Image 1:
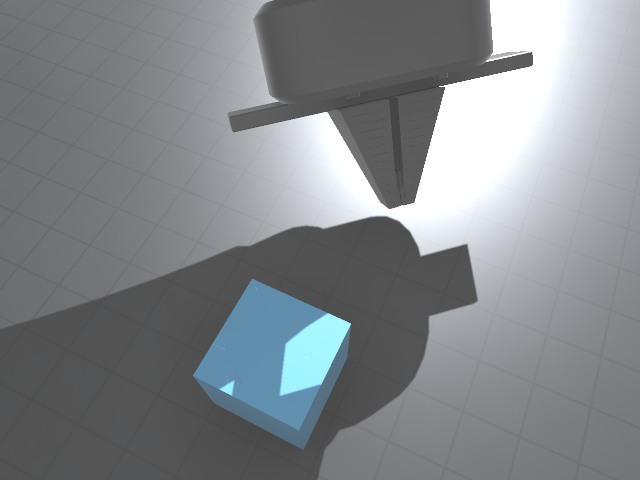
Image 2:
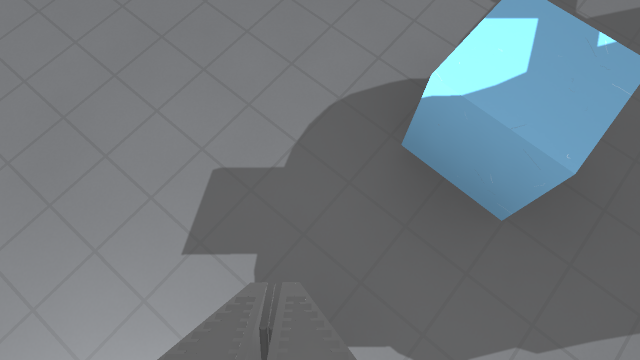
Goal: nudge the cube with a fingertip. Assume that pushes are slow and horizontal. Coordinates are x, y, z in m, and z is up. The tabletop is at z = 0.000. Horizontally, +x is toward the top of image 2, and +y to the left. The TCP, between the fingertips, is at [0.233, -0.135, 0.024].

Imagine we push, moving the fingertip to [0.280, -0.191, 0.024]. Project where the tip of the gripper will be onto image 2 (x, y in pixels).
[483, 130]

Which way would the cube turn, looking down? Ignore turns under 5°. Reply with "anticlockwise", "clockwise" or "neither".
neither
